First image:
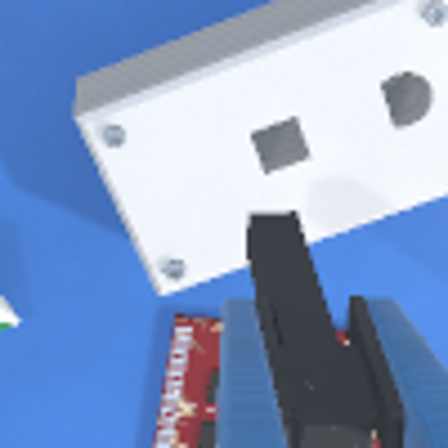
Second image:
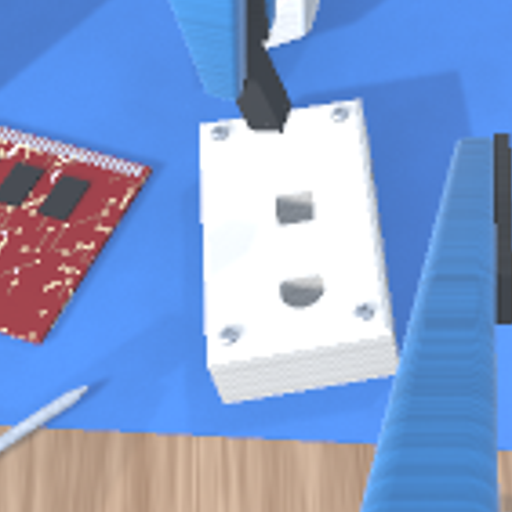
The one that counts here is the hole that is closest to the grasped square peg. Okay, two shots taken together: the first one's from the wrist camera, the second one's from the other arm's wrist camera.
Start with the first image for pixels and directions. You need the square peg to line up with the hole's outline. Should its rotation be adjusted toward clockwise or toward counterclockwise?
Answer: It should be adjusted toward counterclockwise.
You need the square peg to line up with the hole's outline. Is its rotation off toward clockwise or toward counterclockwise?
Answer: It's off toward clockwise.
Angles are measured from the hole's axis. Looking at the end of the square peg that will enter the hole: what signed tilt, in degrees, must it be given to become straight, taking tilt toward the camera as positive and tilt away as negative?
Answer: -7°
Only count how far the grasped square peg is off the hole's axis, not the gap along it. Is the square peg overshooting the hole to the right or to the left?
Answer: left
